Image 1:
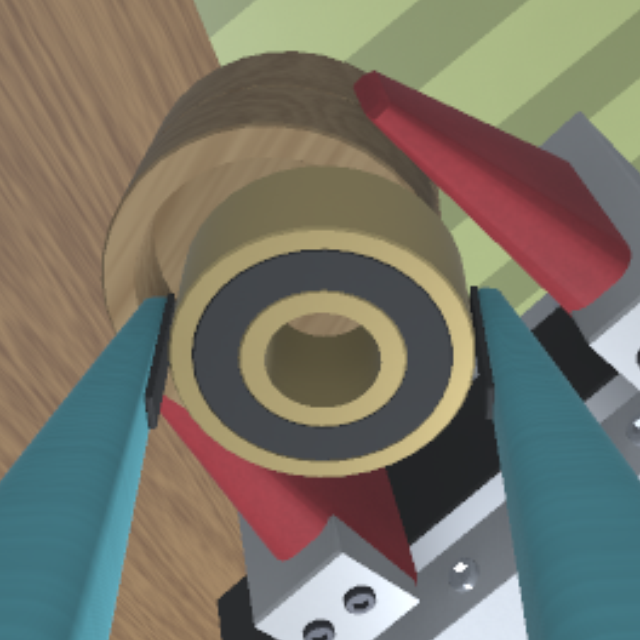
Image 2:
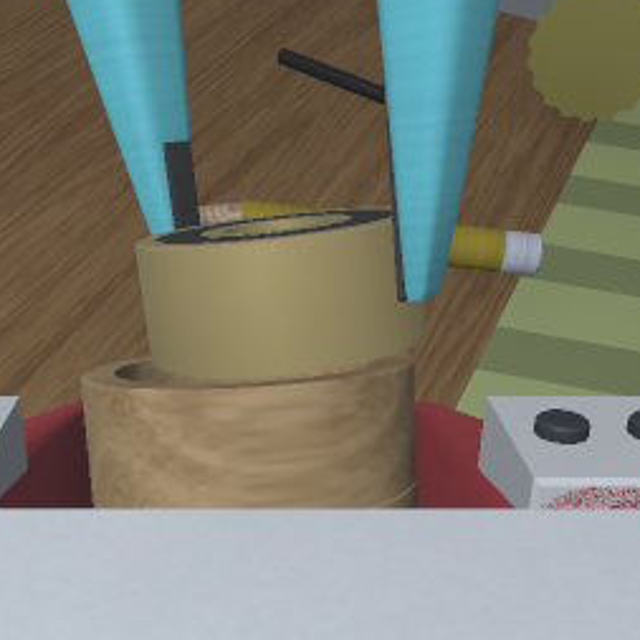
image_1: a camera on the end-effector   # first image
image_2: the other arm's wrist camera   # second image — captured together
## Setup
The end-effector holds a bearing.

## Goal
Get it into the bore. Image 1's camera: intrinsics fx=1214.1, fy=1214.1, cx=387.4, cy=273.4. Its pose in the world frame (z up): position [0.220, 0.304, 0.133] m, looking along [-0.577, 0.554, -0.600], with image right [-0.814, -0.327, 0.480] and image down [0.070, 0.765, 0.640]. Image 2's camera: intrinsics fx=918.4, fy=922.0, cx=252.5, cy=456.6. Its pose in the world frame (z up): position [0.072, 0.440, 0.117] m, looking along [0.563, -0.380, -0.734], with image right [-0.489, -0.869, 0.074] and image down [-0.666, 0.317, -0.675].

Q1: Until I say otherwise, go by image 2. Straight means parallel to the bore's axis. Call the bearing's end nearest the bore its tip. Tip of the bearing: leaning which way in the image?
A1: Right
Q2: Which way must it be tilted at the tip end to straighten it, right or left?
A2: left
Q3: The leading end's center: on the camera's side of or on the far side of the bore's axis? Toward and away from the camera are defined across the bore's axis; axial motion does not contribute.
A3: camera's side
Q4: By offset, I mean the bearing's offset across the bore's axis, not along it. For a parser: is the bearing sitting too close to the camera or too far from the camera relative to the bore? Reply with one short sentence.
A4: It is too close to the camera.
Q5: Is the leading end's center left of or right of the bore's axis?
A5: right
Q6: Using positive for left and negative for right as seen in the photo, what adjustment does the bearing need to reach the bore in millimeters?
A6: +5.2 mm
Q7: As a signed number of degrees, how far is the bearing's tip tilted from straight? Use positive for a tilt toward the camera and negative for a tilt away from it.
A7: -5.9°
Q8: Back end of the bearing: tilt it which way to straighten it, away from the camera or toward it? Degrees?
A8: Away from the camera, 5.9°
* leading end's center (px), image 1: (324, 292)
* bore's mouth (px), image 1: (274, 289)
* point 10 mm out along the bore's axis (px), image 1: (267, 327)
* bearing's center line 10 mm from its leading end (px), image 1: (323, 340)
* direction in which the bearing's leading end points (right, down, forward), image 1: [-0.03, -0.52, 0.85]
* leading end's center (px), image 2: (287, 342)
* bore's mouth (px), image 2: (247, 363)
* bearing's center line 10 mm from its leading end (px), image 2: (279, 260)
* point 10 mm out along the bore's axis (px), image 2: (242, 283)
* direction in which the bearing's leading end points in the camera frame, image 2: [0.11, 0.94, 0.32]
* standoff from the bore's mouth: 2.8 mm
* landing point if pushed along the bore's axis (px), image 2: (288, 364)
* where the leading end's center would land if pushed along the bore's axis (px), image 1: (325, 282)
